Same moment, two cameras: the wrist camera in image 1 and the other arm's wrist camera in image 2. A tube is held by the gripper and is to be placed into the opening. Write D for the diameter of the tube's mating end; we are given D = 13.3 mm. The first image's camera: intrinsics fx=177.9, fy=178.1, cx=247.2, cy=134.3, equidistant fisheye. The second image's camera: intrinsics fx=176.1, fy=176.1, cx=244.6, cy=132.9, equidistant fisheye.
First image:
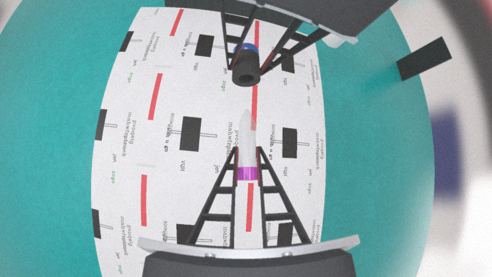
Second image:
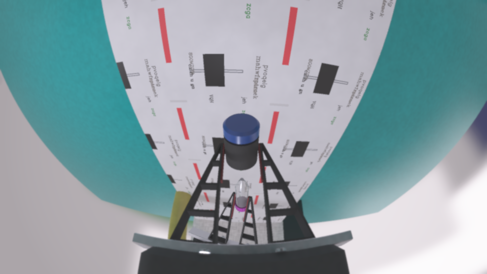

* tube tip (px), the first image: x=246, y=109
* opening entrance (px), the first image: x=246, y=79
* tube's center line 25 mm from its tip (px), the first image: x=247, y=140
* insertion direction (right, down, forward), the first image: [-0.01, -0.96, 0.28]
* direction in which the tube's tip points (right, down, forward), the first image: [-0.01, -0.96, 0.28]
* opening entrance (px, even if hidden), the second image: x=241, y=158
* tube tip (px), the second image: x=241, y=179
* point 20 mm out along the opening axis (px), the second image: x=241, y=173
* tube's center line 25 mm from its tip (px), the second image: x=241, y=193
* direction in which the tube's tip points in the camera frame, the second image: [0.01, -0.77, -0.64]
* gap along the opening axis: 29 mm
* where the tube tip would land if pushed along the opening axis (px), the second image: x=241, y=158
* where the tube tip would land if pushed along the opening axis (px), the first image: x=246, y=79
